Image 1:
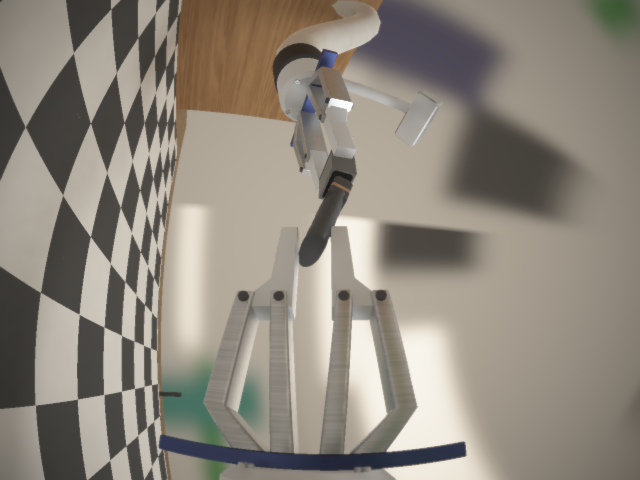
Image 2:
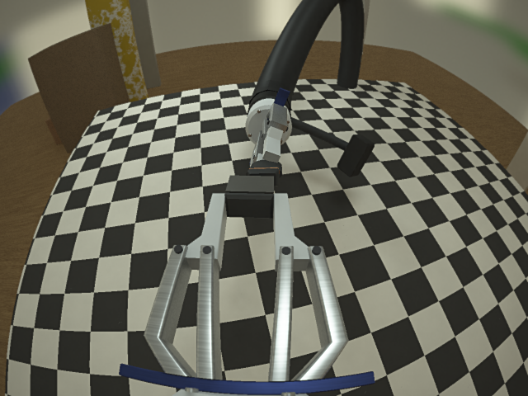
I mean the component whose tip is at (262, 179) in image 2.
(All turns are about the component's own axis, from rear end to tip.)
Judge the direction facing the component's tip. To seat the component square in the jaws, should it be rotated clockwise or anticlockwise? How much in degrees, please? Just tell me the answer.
clockwise, 24 deg
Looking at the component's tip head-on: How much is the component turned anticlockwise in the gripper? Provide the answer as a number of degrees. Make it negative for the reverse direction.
24
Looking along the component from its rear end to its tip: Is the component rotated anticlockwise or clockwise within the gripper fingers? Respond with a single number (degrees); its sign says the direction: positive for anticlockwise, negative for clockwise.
-24
